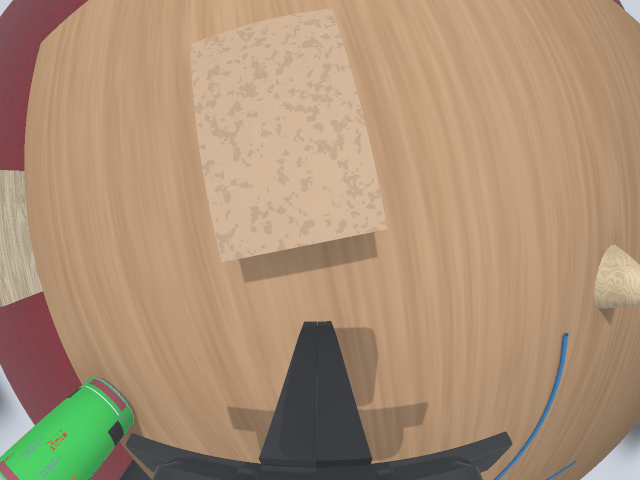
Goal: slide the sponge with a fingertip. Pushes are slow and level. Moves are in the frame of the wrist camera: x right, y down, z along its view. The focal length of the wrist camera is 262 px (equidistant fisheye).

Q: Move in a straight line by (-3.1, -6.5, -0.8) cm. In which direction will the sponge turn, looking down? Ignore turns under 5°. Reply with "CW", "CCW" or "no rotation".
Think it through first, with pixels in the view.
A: The push goes from (318, 331) to (250, 198).
In the view, it goes mostly up.
The center of mass is at (281, 127). Projected to the push's height, it's at (283, 132).
The push's line passes left of the center of mass.
Pushing up, left of the center of mass, turns it clockwise.
Answer: CW
